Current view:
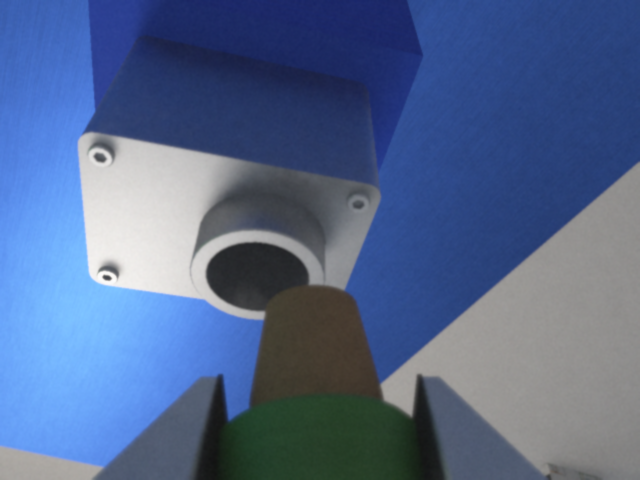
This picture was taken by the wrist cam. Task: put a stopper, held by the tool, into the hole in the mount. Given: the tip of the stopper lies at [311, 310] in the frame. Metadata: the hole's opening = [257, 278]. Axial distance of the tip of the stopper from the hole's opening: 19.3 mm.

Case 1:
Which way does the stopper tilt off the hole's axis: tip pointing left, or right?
Left
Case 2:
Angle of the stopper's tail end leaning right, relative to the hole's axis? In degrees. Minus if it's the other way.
4
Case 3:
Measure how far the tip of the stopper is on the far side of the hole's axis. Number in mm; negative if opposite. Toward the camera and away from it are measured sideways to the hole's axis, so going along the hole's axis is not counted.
-12.6
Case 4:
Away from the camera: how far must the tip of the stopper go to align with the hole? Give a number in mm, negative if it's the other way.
12.6
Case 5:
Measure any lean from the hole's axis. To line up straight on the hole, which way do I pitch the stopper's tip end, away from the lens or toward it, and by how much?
Away from the lens, 7°
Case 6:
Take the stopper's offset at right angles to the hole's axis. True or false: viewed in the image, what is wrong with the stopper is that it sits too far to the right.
True
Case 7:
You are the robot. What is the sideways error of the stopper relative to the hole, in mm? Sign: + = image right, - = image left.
+13.0 mm
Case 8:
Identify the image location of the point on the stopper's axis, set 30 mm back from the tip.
[319, 453]
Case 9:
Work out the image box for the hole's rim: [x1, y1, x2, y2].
[205, 241, 309, 311]
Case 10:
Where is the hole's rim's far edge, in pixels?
[257, 311]
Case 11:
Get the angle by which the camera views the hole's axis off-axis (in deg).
48 degrees
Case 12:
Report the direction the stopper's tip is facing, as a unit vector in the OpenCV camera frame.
[-0.05, -0.78, 0.63]
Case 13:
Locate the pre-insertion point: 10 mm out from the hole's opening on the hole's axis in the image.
[254, 309]
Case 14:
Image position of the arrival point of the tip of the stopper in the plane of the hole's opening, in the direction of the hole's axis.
[312, 247]
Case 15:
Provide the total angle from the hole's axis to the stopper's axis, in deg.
8 degrees
